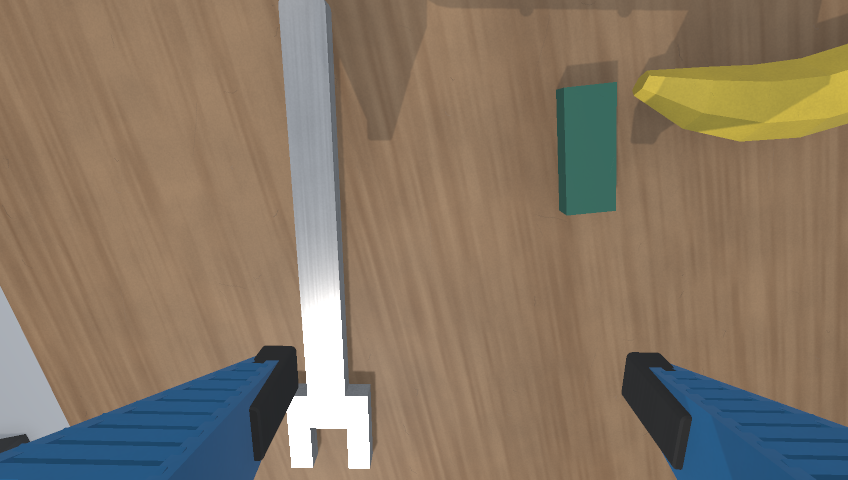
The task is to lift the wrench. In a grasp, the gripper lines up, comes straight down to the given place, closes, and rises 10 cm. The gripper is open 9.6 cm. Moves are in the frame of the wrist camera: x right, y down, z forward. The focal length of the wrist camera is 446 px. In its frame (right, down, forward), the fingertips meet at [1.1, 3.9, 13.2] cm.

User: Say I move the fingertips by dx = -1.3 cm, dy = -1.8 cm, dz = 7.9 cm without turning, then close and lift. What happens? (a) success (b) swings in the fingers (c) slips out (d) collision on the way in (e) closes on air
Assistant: d
